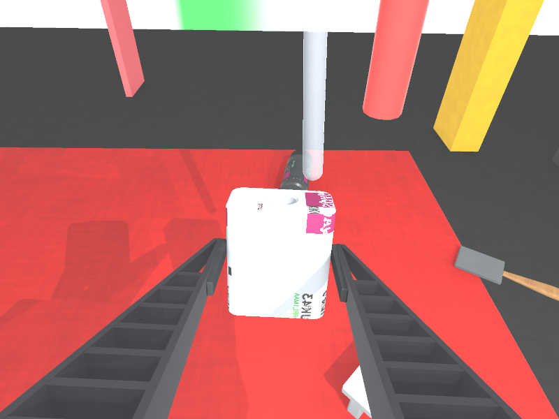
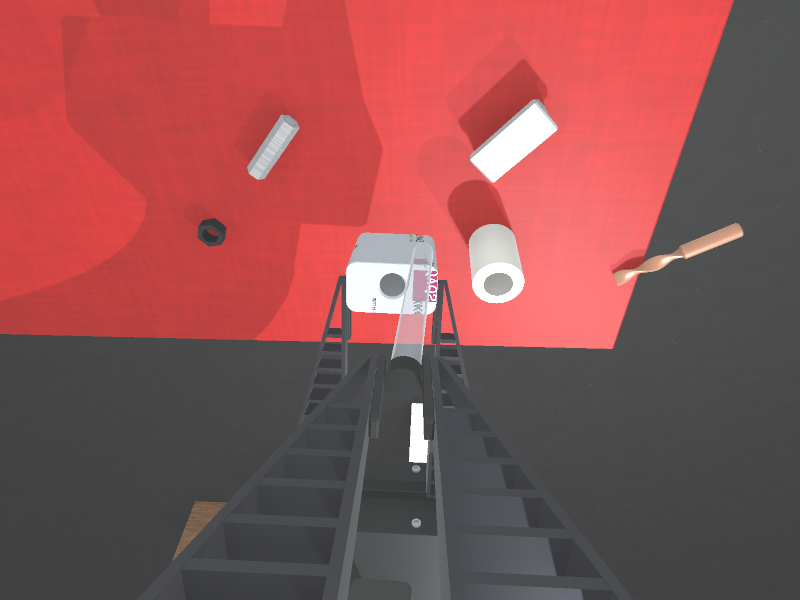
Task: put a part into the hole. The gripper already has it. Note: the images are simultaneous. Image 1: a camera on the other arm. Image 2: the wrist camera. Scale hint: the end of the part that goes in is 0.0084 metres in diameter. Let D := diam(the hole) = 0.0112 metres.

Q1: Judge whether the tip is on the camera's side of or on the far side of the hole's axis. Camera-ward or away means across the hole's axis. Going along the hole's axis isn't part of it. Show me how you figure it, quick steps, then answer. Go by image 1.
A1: Image 1: tip at x=312, y=179, hole at x=282, y=198
Image 2: tip at x=423, y=249, hole at x=392, y=285
Let g be the gap along the axis, d the offset away from image 1's camera, and s the offset to the right in image 1
s ≈ 11.8 mm
In image 1 it looks 8.7 mm out along the axis: 0.93 g + 0.37 d - 0.02 s = 8.7
In image 2 it looks -16.7 mm out along the axis: 0.37 g - 0.93 d - 0.03 s = -16.7
Solving: g = 2.3 mm, d = 18.5 mm
Answer: far side
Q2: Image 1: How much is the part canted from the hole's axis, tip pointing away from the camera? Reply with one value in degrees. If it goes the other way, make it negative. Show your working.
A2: If it were straight, the part would be seen about 71° from end-on
It's seen about 66° from end-on
Its back end leans 71 - 66 = 5° towards the camera, so its tip points away from the camera
Answer: 5
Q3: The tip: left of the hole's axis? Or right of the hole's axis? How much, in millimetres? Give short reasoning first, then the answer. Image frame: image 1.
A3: Tip at x=312, y=179, hole at x=282, y=198
Gap along the axis ≈ 2.2 mm
Pushed straight in, it lands at x=312, y=184
Its miss has a component of 29.0 px right
Scale that way ≈ 2.45 px/mm
Offset = 29.0 / 2.45 = 11.8 mm
Answer: 11.8 mm right
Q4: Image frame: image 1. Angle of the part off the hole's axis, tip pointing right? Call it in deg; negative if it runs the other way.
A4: 4
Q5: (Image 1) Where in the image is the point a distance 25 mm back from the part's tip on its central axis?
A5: x=313, y=121
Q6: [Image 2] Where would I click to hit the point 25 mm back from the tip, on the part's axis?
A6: x=419, y=274
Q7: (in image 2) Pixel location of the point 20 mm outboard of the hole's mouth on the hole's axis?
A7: x=390, y=304
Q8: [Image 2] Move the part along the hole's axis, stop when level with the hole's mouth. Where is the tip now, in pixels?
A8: x=423, y=247
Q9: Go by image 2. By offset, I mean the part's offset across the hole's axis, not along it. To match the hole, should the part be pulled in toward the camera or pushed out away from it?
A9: Pushed out
